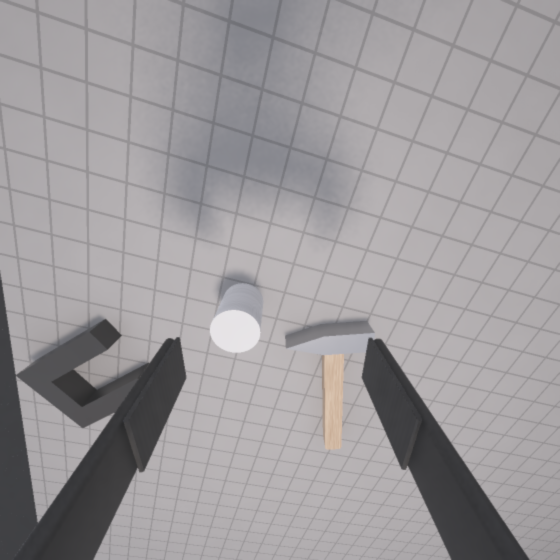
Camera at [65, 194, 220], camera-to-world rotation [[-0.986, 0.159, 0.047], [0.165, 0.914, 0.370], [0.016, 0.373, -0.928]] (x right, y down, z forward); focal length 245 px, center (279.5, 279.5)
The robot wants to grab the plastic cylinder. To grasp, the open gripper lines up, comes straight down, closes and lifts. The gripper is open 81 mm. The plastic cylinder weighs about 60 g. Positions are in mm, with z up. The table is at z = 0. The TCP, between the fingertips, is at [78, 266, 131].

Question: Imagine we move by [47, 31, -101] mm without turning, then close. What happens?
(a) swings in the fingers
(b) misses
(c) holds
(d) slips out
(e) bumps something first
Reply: c
